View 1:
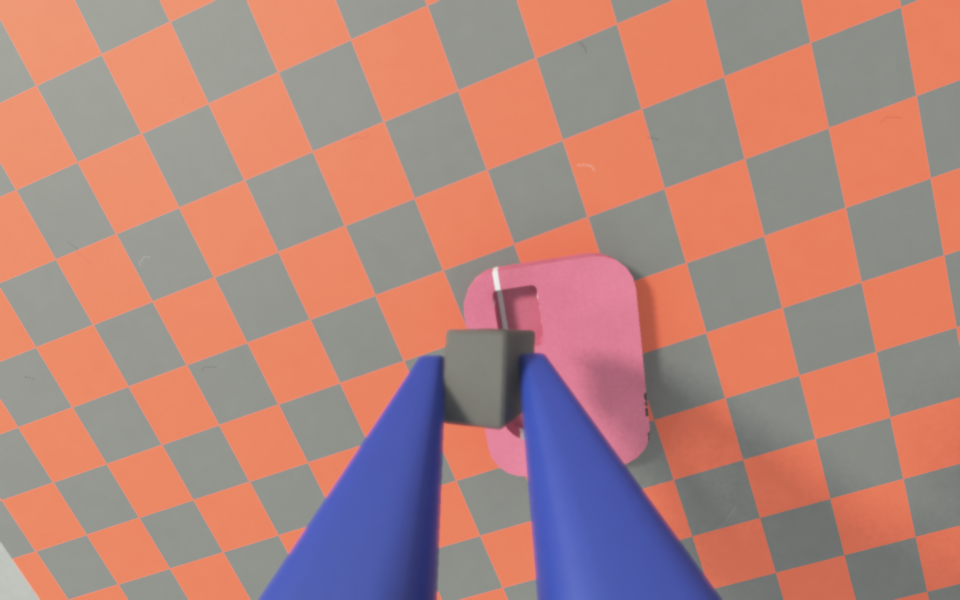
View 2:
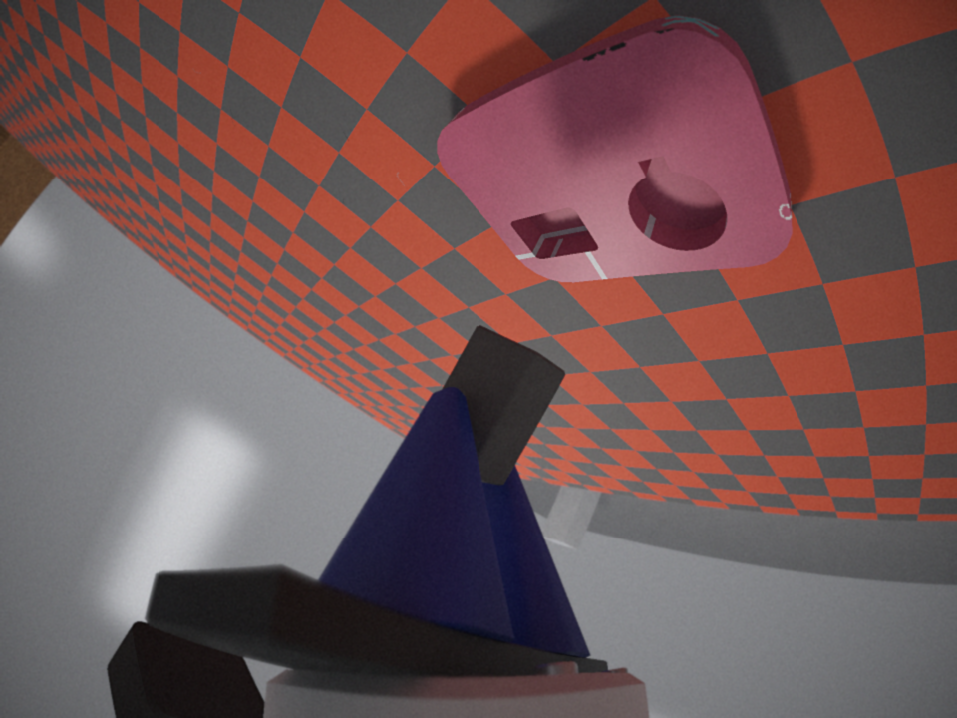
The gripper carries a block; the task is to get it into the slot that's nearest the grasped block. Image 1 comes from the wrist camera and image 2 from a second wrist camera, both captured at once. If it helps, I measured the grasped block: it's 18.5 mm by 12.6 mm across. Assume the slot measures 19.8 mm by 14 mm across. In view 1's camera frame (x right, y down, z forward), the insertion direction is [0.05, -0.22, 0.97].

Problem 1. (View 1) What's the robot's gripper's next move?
Swing the block's rear end 14° right and 17° to the far side, pivoting on its leading end. Roll it 9° counterclockwise, as seen from its rear end. Move the block 2.9 mm right and 3.6 mm to the near side. Then slide it straight in.

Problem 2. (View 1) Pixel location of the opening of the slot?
(518,318)

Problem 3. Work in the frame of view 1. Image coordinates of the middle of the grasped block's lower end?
(509,366)

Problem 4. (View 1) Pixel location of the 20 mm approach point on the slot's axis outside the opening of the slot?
(519,337)

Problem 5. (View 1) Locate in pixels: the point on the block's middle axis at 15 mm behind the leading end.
(492,372)

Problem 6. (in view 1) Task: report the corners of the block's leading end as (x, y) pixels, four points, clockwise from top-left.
(489,331), (533,332), (530,403), (486,399)

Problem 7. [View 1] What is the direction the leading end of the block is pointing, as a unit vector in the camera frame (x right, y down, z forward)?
[0.30, 0.06, 0.95]

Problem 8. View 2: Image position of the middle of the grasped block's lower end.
(522,347)

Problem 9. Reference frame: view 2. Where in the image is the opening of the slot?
(553,235)

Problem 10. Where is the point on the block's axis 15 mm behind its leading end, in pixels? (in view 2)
(487,410)

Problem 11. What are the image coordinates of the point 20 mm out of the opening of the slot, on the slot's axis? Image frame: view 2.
(523,296)

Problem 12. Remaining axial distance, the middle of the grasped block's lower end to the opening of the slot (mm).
31.6 mm

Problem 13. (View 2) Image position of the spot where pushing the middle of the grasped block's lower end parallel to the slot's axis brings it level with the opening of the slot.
(570,243)

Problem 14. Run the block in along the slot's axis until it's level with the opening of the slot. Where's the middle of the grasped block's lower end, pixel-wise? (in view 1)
(509,329)

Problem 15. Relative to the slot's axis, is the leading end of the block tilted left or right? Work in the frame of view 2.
Right

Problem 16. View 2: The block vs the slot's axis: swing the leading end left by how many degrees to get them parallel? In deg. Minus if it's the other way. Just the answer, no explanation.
3
